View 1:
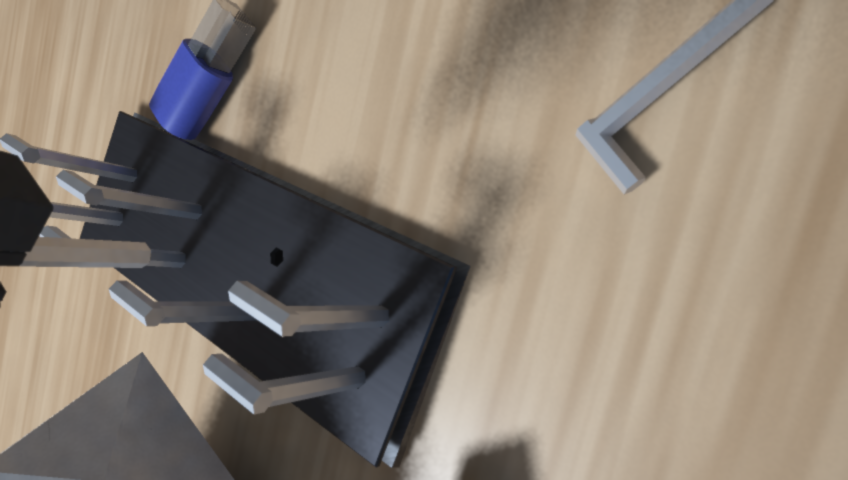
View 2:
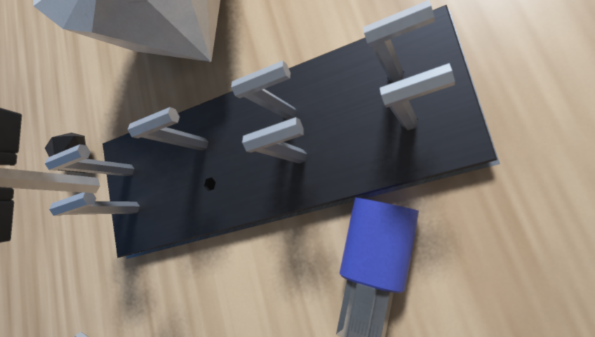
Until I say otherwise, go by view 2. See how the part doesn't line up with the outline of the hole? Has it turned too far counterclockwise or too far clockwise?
clockwise
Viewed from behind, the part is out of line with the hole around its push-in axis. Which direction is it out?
Clockwise
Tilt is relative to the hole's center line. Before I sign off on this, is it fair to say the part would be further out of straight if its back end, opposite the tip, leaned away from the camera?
Yes
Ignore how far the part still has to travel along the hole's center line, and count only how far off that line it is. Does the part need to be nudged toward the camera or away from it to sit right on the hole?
Toward it
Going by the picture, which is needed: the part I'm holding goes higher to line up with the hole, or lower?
higher
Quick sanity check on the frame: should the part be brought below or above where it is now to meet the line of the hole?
Above
